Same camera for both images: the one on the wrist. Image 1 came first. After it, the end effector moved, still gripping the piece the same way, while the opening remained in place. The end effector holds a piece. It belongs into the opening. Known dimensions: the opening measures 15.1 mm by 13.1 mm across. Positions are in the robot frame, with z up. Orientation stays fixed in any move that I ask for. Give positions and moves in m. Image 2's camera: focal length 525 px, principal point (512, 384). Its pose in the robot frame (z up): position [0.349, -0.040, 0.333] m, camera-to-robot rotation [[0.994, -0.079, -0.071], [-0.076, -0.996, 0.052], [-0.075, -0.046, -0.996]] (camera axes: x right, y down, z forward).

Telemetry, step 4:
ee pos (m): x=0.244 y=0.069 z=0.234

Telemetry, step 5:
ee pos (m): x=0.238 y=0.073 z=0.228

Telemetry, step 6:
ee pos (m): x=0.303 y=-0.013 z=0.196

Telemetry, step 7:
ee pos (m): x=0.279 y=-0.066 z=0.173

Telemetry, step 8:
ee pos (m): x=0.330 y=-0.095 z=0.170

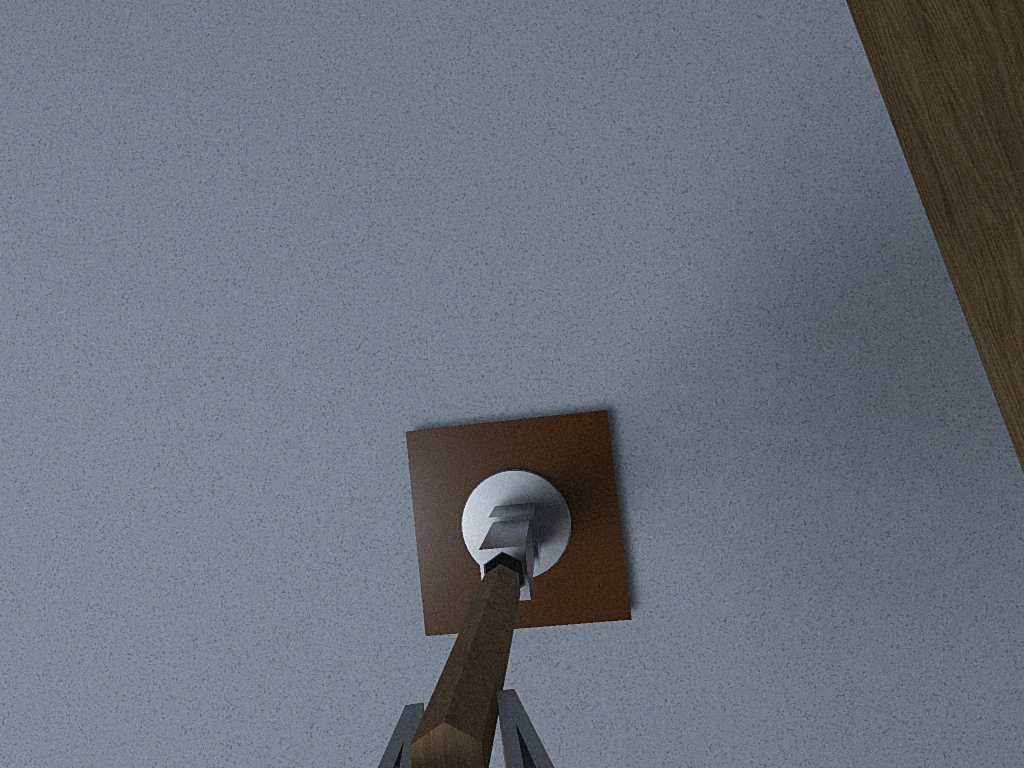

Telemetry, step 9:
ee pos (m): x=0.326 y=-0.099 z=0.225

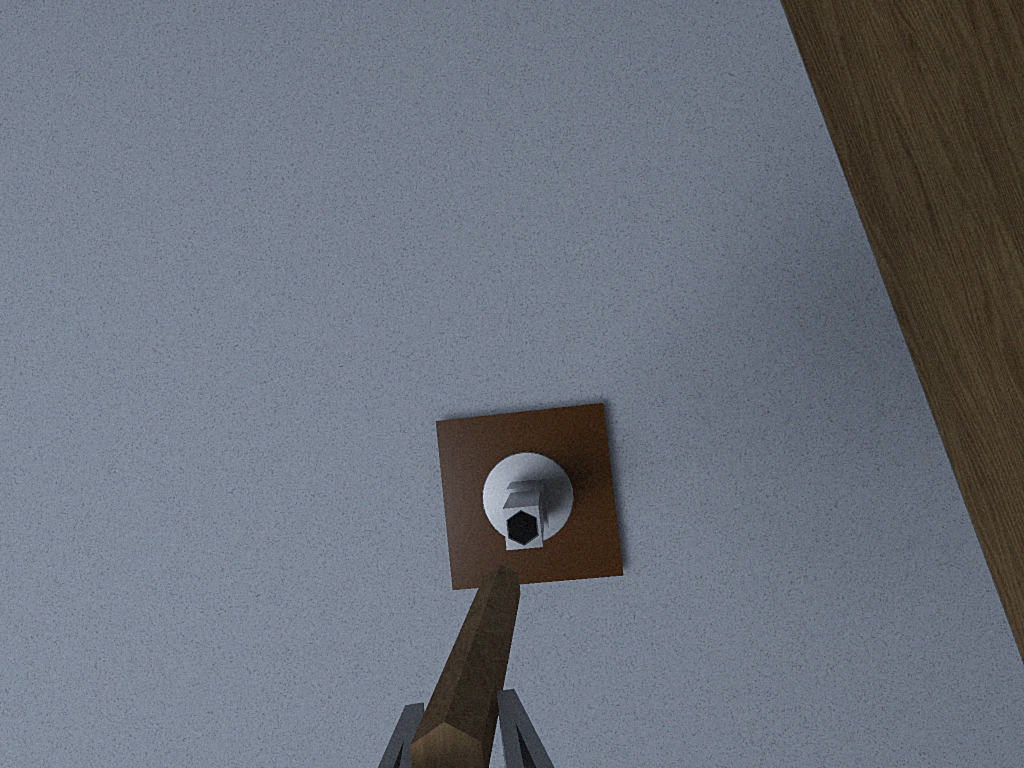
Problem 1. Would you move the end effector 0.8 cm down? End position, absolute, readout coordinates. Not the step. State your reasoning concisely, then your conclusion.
Now at x=0.326 y=-0.099 z=0.225
Move by x=0.000 y=0.000 z=-0.008
x: 0.326 + 0.000 = 0.326
y: -0.099 + 0.000 = -0.099
z: 0.225 - 0.008 = 0.217
Final answer: x=0.326 y=-0.099 z=0.217

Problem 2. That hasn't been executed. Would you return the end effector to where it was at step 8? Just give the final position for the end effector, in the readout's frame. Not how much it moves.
x=0.330 y=-0.095 z=0.170
